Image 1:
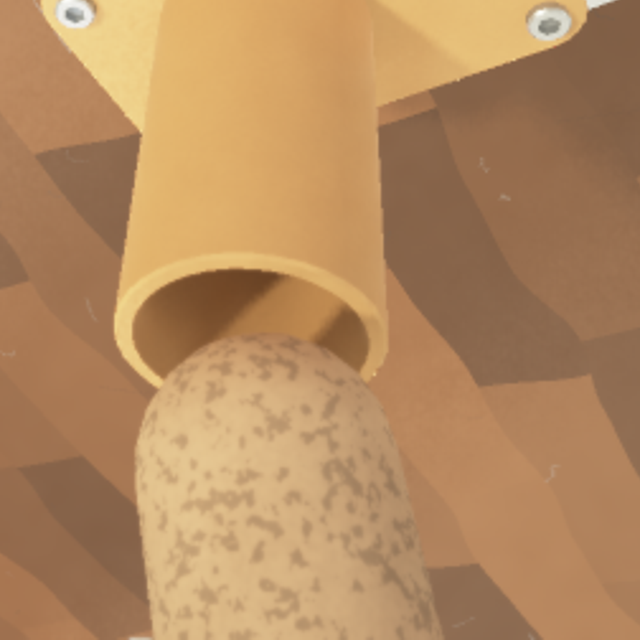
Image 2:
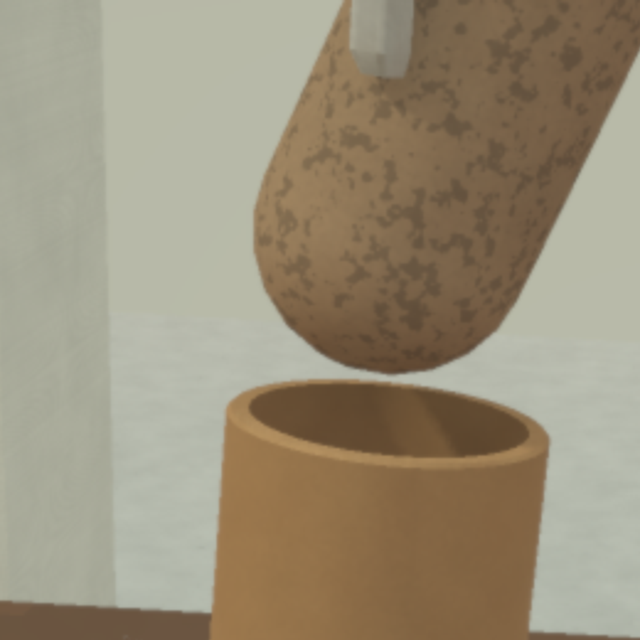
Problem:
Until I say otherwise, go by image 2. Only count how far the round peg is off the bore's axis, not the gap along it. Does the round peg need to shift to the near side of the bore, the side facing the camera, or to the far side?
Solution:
near
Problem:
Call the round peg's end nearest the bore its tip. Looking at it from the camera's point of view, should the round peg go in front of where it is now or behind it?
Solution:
front
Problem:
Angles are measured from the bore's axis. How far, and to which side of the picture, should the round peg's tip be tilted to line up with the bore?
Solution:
20° to the right
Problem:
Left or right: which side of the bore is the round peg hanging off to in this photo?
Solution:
left
